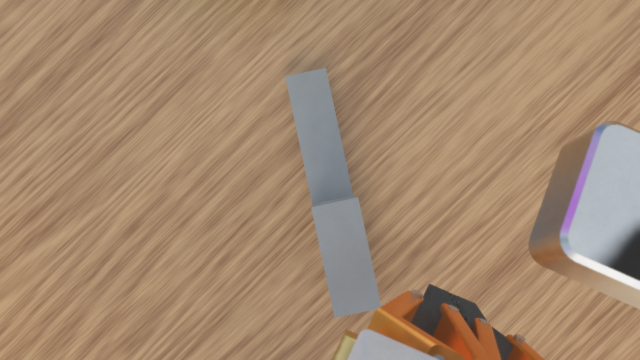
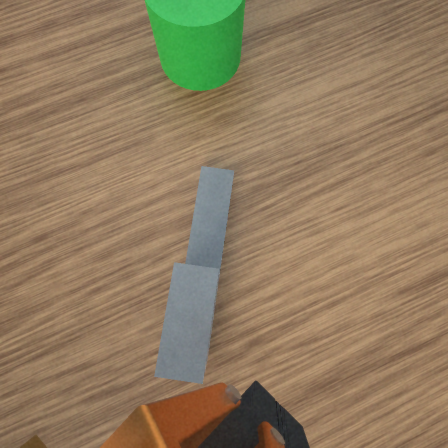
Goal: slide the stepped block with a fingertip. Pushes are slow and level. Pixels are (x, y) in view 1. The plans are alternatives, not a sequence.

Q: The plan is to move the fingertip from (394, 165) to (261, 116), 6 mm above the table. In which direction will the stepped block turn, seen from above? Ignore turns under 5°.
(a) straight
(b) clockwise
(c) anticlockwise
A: c

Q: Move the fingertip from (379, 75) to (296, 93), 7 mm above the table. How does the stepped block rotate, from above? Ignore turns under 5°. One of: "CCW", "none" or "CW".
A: CCW

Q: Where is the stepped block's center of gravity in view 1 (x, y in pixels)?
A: (339, 229)

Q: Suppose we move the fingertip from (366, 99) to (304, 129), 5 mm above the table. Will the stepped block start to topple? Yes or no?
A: No
